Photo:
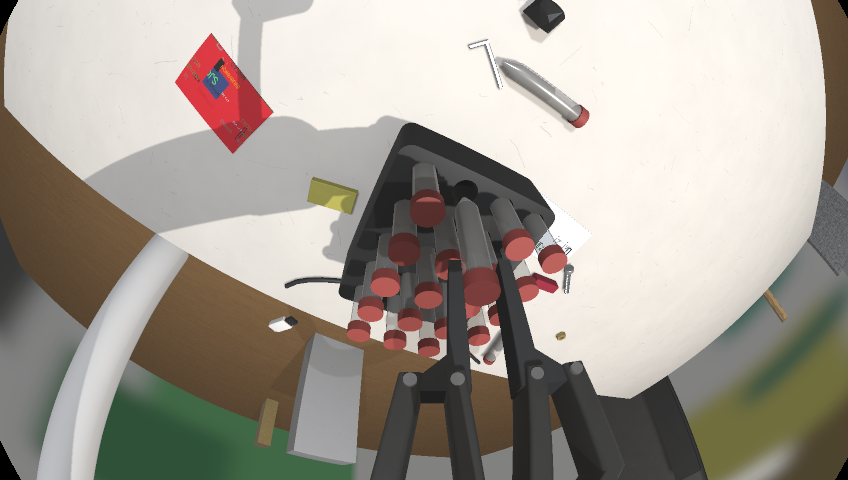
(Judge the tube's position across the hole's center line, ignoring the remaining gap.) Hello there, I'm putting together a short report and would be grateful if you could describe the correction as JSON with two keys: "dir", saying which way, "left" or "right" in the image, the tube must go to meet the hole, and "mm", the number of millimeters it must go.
{"dir": "right", "mm": 2.0}
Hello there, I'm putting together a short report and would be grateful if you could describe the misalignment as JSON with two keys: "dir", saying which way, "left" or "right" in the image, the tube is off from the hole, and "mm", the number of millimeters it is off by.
{"dir": "left", "mm": 2.0}
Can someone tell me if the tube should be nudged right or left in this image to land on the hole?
It should be nudged right.
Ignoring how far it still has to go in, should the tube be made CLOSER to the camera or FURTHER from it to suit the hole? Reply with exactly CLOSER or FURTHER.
CLOSER
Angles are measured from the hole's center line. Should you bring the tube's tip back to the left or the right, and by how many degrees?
The left, 3.0°
